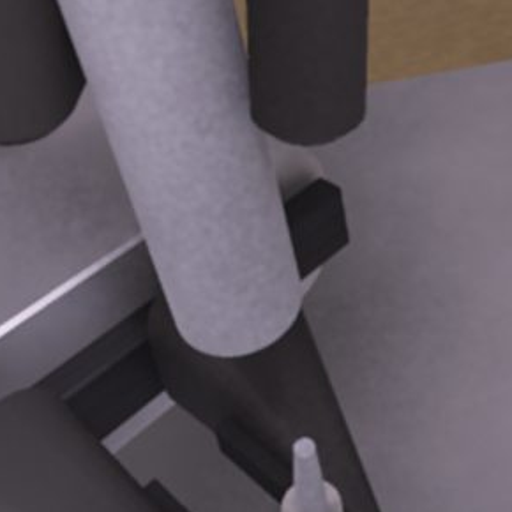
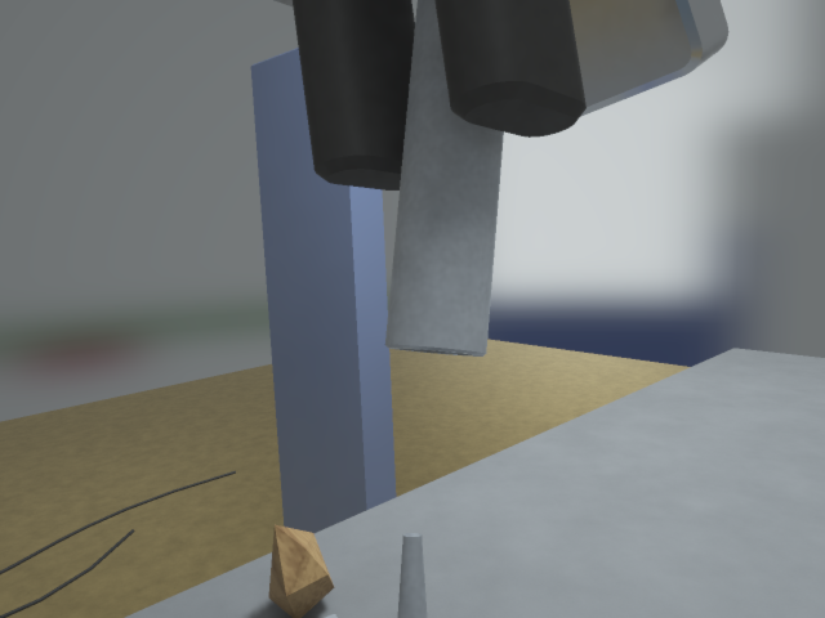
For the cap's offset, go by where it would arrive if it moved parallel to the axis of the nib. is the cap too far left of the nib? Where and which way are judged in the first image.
yes
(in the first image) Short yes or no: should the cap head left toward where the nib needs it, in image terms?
No
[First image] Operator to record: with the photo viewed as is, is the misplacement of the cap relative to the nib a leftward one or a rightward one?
Leftward
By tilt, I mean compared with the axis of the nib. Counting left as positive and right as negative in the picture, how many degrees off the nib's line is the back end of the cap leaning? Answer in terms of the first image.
5°
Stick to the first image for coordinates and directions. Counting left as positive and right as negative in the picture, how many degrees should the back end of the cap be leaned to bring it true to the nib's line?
-5°
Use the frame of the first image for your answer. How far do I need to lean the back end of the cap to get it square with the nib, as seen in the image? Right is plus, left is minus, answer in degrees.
5°
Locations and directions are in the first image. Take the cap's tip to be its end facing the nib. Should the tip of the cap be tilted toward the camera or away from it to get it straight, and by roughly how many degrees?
Toward the camera, 2°
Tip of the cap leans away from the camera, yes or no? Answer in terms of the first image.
Yes
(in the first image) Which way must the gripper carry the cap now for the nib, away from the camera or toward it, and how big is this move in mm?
Toward the camera, 1.3 mm.
